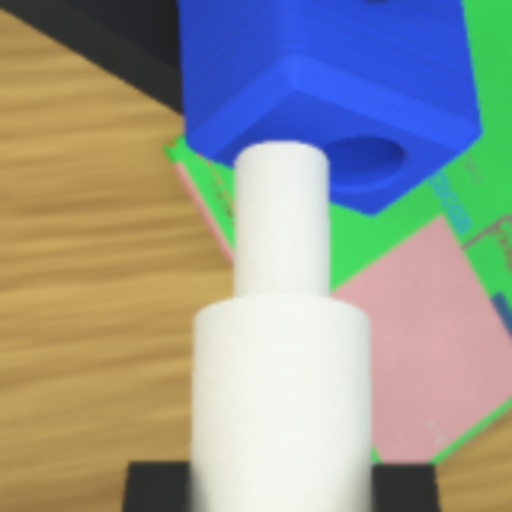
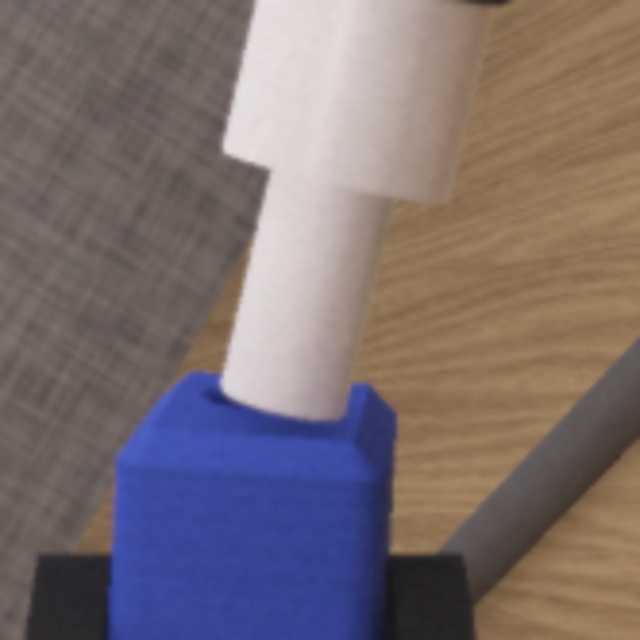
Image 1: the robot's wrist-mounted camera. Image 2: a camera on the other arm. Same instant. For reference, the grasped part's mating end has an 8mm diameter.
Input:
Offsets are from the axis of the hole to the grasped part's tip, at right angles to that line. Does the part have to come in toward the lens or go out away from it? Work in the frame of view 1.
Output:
out
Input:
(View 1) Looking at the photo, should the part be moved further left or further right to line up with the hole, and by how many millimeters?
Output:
Further right, 6.6 mm
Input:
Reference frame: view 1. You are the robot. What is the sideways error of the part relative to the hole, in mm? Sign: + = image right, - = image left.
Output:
-6.6 mm
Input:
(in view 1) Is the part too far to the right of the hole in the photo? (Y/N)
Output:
N
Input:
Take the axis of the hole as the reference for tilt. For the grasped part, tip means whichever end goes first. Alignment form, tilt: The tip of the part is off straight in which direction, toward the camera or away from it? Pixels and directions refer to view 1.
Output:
The tip is off straight by 10° toward the camera.
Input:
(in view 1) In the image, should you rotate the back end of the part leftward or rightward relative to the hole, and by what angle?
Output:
Rightward, 5°
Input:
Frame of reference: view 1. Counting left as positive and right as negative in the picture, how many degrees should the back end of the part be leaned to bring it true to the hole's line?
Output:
-5°
